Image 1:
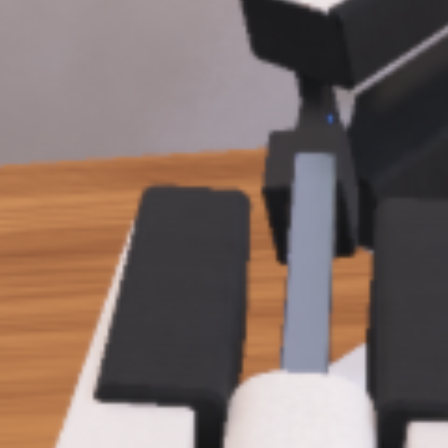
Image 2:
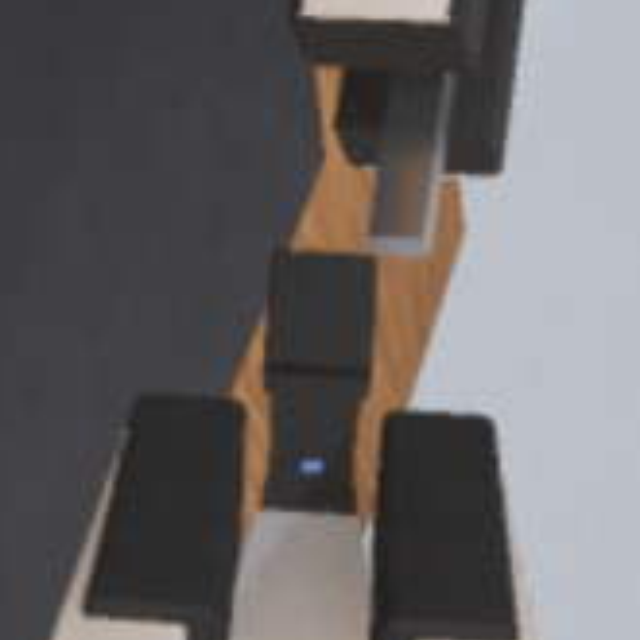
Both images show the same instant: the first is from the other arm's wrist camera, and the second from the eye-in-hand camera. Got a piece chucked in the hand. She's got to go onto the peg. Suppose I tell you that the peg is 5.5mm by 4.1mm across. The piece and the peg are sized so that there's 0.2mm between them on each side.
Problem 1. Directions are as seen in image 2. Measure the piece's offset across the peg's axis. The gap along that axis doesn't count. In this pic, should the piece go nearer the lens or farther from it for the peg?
Nearer
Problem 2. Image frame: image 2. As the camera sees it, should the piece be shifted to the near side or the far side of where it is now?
the near side
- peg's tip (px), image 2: (398, 246)
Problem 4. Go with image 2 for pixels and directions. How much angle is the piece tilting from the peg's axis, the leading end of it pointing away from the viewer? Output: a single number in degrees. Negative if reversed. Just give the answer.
2
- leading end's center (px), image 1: (309, 224)
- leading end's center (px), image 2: (323, 268)
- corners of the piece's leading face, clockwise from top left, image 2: (271, 246), (379, 253), (374, 290), (271, 283)
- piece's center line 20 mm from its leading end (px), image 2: (311, 470)
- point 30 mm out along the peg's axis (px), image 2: (348, 554)
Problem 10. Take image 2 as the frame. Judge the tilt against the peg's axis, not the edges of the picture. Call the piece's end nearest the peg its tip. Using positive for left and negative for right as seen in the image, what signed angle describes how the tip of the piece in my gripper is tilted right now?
6°
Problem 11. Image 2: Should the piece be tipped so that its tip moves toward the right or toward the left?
Its tip should move toward the right.
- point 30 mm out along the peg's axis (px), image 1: (321, 61)
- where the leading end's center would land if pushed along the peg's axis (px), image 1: (308, 236)
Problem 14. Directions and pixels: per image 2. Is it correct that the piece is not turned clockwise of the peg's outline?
No
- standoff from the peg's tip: 0.3 cm
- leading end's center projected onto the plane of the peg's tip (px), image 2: (328, 242)
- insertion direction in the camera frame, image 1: [-0.08, 0.48, -0.88]
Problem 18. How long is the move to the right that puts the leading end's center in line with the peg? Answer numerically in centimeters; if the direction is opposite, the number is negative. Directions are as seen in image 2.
0.7
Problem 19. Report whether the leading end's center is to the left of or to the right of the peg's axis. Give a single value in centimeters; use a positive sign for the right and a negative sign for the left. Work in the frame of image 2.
-0.7
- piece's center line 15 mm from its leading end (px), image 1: (315, 148)
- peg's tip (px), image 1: (315, 177)
